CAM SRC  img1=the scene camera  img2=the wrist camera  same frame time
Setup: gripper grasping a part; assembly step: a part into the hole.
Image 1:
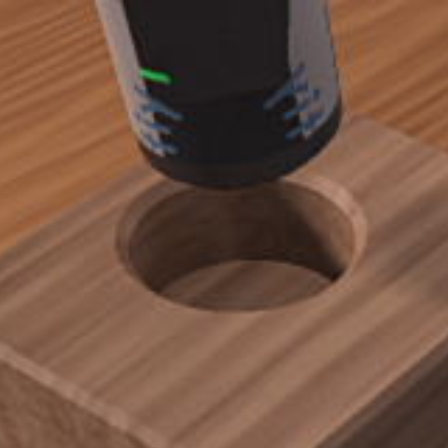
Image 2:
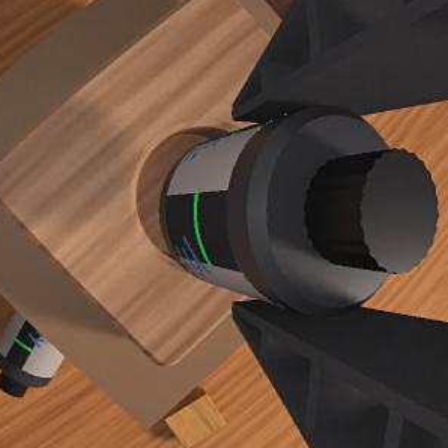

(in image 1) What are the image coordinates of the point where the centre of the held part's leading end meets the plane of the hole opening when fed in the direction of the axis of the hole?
(249, 221)
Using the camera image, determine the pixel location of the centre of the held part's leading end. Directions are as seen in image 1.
(242, 130)
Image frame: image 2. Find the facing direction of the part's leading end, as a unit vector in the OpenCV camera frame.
[-0.30, 0.00, 0.95]
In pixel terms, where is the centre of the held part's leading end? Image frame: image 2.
(224, 211)
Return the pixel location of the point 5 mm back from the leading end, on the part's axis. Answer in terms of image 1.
(236, 104)
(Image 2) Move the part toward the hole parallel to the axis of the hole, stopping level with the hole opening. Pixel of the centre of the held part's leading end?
(202, 208)
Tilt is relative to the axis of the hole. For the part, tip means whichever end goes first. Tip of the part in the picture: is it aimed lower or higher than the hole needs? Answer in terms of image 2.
lower
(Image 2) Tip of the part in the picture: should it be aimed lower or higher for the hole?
higher
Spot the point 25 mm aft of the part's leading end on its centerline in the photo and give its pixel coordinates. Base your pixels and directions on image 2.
(285, 211)
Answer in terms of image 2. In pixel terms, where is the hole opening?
(208, 196)
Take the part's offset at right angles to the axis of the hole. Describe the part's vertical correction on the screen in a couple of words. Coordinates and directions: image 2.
Move it up
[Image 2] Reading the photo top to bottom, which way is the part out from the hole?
Toward the bottom
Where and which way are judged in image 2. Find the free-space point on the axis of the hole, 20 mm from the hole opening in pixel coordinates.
(234, 198)
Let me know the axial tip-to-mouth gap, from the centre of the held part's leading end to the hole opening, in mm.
17.8
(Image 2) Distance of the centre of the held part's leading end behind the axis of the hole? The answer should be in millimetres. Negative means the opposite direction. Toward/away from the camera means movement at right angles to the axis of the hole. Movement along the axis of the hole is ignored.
-1.3
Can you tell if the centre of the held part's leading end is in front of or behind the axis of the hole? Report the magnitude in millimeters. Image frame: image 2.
1.3 mm in front
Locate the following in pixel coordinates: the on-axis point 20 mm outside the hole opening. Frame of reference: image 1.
(232, 129)
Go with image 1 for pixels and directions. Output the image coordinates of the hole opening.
(241, 233)
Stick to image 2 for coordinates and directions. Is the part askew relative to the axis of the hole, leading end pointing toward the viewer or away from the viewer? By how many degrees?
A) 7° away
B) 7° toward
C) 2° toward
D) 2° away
B
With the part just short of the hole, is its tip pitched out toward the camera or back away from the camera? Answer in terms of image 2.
Out toward the camera
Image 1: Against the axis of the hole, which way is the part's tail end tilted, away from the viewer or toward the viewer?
toward
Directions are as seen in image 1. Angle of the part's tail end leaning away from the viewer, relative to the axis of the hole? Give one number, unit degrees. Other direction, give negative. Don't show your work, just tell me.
-3
